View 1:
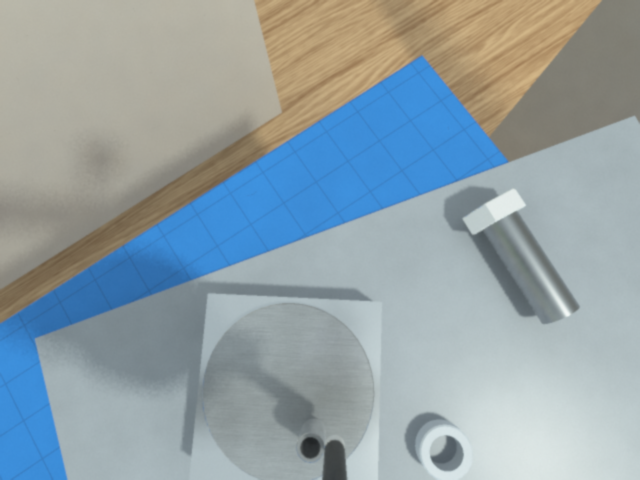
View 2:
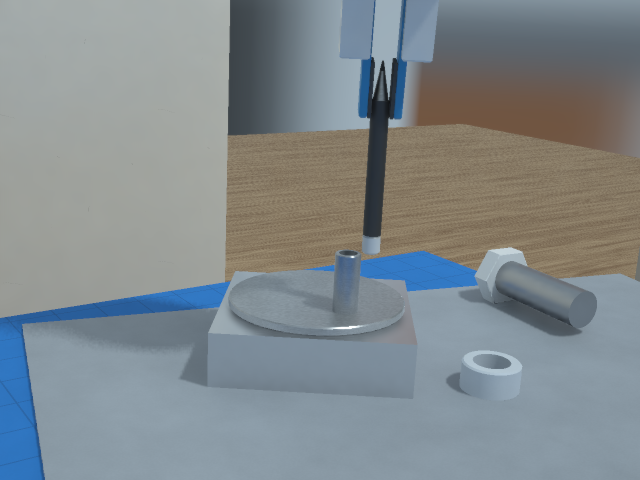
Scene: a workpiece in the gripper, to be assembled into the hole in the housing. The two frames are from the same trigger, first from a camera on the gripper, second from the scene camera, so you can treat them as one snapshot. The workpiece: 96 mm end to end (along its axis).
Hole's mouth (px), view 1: [310, 447]
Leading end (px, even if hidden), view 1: [334, 444]
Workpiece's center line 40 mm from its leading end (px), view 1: [334, 474]
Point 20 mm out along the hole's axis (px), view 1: [307, 461]
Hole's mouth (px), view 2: [348, 253]
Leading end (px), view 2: [370, 252]
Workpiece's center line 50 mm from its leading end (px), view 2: [376, 155]
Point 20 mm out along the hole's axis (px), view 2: [350, 214]
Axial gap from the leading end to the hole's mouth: 0.1 mm
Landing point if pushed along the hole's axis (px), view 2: [370, 253]
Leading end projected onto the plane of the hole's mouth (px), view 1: [334, 444]
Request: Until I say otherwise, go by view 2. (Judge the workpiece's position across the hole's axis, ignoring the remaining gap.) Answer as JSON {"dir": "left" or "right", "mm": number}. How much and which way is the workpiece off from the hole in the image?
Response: {"dir": "right", "mm": 11.2}
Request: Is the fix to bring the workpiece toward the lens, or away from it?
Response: Toward the lens, 2.3 mm.
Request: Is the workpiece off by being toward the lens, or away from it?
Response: Away from the lens, 2.3 mm.
